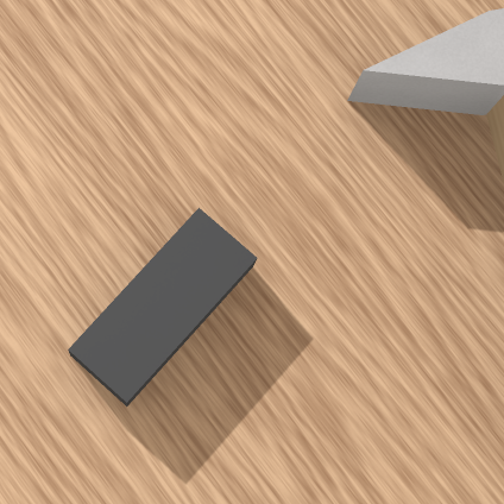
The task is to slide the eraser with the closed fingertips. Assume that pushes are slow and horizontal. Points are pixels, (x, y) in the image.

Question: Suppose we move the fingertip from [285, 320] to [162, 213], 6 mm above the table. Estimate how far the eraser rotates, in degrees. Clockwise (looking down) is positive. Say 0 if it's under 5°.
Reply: -51
